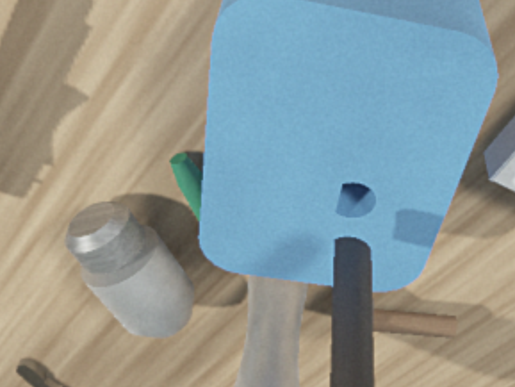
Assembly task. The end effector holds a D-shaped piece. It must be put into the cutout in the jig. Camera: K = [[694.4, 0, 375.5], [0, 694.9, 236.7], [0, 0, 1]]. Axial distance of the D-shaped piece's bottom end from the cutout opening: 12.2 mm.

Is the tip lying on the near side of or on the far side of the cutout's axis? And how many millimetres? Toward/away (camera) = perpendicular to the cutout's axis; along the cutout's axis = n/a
3.5 mm to the far side

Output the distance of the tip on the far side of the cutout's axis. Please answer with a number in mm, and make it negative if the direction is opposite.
3.5

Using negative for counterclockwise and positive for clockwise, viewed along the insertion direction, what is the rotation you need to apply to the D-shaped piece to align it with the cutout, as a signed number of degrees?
+9.3°

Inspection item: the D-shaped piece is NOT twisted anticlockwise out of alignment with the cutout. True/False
False
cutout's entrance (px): [352, 200]
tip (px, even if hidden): [347, 251]
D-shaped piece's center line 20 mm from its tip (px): [346, 326]
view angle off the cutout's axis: 41.7°
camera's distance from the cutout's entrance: 15.3 cm
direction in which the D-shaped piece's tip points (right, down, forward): [-0.02, -0.70, 0.71]
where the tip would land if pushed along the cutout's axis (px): [348, 212]
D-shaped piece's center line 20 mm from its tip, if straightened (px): [346, 326]
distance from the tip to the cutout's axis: 3.6 mm
